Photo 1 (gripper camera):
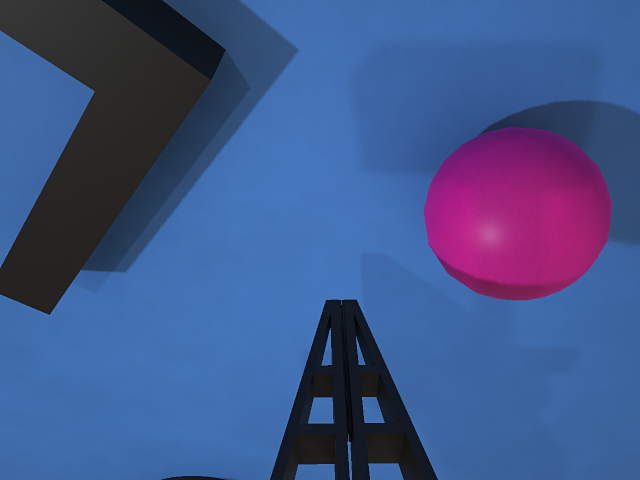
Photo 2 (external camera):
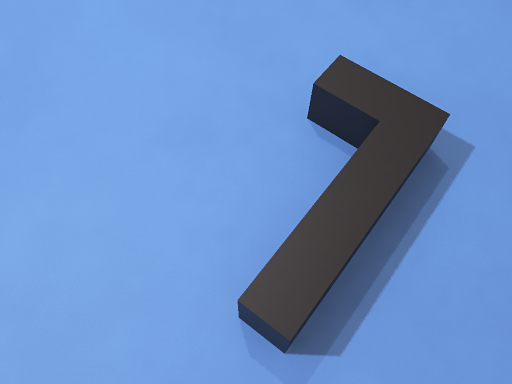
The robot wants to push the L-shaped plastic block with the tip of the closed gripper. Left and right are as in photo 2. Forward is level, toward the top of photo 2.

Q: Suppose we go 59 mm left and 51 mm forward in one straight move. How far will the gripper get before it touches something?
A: All the way
